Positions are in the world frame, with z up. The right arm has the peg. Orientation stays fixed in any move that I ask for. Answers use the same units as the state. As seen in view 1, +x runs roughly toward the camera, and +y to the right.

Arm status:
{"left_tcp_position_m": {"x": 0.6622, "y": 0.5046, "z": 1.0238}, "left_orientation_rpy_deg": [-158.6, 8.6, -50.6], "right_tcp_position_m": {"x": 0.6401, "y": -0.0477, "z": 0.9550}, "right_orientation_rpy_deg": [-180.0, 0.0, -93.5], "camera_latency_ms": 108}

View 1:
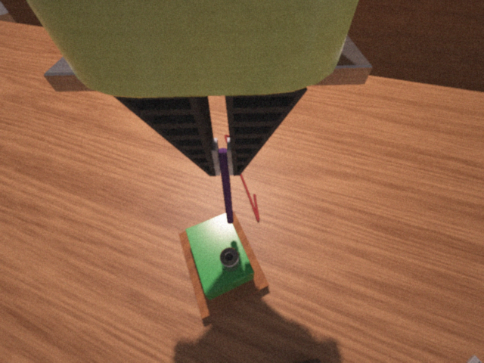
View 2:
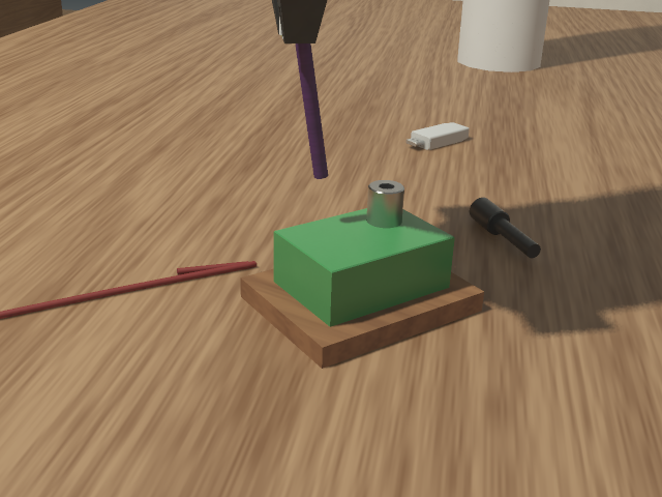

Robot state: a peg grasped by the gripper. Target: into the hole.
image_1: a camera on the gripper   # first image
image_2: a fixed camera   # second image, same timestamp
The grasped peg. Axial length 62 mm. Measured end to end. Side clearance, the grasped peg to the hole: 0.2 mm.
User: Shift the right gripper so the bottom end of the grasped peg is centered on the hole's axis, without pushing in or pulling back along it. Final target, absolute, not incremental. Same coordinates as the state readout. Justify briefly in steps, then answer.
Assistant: Now at {"x": 0.6401, "y": -0.0477, "z": 0.9550}
Move by {"x": 0.0232, "y": -0.0018, "z": 0.0000}
x: 0.6401 + 0.0232 = 0.6633
y: -0.0477 - 0.0018 = -0.0495
z: 0.9550 + 0.0000 = 0.9550
Answer: {"x": 0.6633, "y": -0.0495, "z": 0.9550}
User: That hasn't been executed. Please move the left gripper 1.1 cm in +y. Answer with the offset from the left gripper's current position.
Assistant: {"x": 0.0000, "y": 0.0110, "z": 0.0000}
